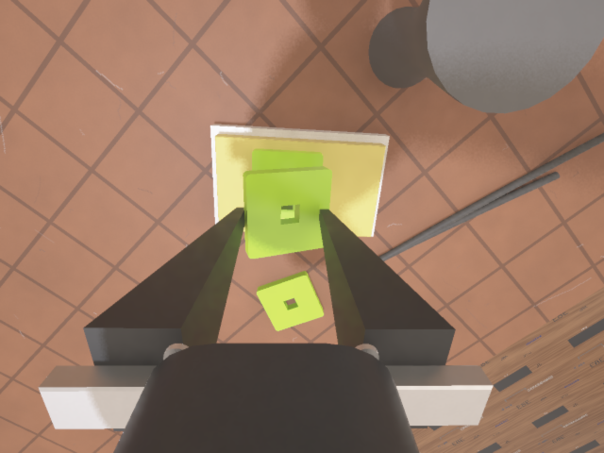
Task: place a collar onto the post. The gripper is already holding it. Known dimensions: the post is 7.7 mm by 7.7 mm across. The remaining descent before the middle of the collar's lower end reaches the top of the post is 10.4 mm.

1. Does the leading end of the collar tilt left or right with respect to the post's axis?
left

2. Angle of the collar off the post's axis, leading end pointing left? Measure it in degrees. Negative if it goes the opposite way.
20.0

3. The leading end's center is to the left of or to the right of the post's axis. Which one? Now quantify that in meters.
0.0000 m

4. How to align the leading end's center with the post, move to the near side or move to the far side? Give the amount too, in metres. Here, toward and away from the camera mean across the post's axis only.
0.0000 m

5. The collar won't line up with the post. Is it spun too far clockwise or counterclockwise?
It's spun 1.5° too far counterclockwise.

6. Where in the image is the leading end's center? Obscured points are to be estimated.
(285, 209)

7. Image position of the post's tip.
(286, 202)

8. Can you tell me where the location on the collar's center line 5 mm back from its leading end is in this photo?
(289, 213)

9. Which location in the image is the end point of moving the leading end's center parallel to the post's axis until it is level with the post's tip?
(285, 202)
